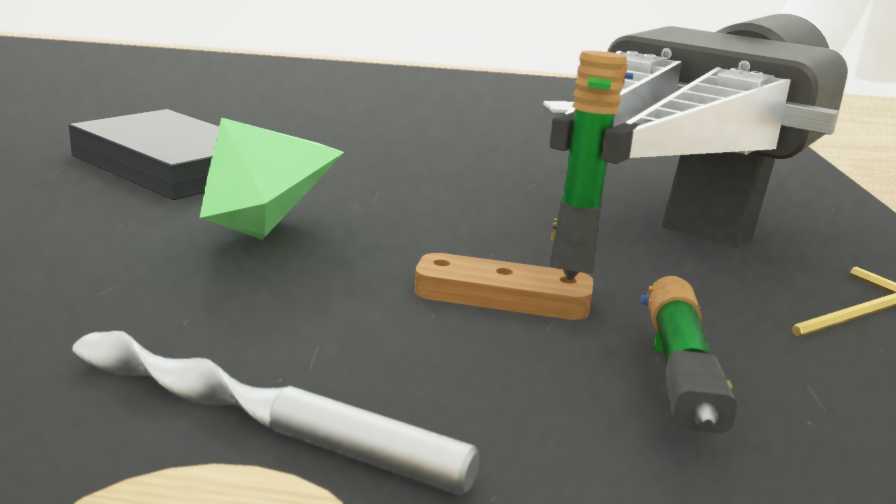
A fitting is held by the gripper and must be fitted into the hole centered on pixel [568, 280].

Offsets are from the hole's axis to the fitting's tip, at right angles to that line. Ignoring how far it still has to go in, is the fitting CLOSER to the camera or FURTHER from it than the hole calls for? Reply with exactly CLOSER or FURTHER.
CLOSER

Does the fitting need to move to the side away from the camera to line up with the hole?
Yes

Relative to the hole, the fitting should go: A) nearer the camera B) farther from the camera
B

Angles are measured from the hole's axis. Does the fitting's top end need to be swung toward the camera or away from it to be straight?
The top end needs to be swung toward the camera.

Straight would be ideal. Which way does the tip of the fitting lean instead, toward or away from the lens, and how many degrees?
Toward the lens, 2.5°

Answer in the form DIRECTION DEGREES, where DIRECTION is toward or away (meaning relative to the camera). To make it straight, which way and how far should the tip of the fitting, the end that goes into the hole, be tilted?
away 2.5
